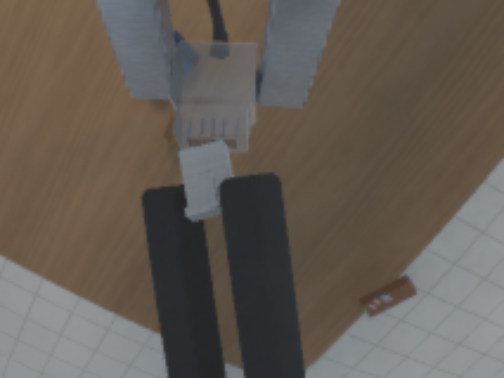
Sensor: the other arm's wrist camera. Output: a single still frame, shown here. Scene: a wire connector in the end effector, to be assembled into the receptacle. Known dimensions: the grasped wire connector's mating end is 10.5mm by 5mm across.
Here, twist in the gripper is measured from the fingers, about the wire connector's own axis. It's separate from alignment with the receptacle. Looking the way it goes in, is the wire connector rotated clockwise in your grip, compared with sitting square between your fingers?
Yes
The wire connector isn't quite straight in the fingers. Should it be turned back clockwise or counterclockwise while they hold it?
It should be turned back counterclockwise, 22 degrees.
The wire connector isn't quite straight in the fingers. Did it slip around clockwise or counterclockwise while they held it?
It slipped around clockwise, 22 degrees.
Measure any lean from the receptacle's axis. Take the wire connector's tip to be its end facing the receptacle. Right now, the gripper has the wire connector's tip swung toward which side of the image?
Left
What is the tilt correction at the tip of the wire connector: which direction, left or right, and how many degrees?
Right, 15°
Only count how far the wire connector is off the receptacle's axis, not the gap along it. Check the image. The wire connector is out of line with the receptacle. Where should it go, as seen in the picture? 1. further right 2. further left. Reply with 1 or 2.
1
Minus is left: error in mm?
-1.9 mm
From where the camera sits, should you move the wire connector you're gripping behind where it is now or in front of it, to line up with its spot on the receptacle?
Behind
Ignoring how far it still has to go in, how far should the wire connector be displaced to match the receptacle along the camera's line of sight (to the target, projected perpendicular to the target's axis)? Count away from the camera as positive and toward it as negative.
+2.7 mm
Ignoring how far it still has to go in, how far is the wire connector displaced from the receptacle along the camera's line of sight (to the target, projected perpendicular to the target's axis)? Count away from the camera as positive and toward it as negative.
-2.7 mm
